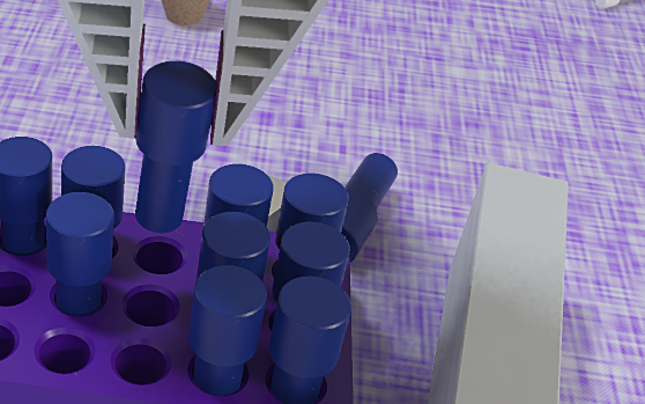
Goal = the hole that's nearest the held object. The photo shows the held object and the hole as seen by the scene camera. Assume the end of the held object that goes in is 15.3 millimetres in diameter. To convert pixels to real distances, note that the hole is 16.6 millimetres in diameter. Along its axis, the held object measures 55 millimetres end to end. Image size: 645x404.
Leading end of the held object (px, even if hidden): (158, 218)
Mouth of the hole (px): (151, 305)
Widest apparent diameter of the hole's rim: 49 px
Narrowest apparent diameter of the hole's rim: 36 px
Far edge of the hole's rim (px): (152, 287)
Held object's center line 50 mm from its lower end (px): (178, 97)
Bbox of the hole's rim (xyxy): [126, 287, 175, 323]
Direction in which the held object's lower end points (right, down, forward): [-0.10, 0.70, 0.70]
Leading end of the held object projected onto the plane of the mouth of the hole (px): (152, 292)
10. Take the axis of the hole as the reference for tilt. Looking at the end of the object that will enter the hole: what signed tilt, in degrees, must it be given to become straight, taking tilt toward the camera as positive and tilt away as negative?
4°
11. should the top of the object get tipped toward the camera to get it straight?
no
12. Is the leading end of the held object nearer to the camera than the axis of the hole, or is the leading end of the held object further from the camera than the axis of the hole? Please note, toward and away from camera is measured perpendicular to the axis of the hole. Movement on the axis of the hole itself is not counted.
Further
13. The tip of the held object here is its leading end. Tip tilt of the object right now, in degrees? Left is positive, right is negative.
+3°
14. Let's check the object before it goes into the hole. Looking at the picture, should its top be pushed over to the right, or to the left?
Left
